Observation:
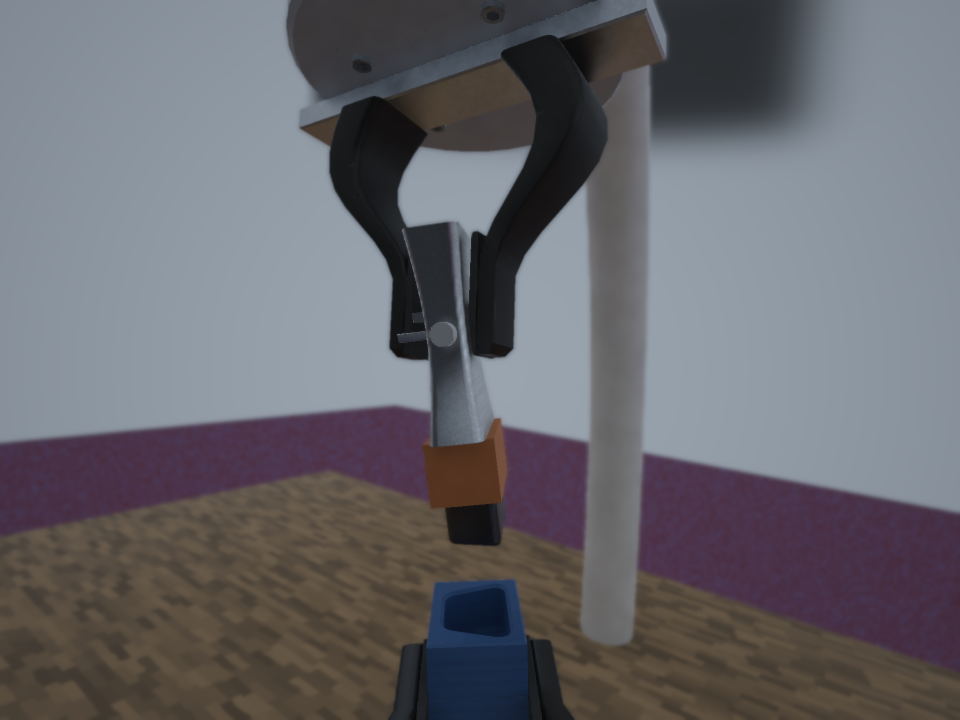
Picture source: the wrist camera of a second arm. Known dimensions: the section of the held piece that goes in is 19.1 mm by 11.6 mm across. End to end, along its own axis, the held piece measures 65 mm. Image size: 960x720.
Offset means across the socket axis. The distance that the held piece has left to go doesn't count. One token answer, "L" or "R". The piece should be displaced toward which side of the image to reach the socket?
L
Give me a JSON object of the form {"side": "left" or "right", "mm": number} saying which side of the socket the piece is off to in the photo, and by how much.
{"side": "right", "mm": 1.0}
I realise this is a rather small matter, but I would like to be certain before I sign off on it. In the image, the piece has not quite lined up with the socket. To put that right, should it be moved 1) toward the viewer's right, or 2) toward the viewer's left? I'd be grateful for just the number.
2
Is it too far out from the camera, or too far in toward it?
Too far out from the camera, 3.0 mm.
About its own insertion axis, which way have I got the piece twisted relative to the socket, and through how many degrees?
Clockwise, through 7 degrees.
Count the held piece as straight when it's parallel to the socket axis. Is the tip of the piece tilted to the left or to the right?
The tip is tilted to the right.
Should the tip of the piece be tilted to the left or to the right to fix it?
The tip should be tilted to the left.
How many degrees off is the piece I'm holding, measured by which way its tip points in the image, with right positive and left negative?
5°
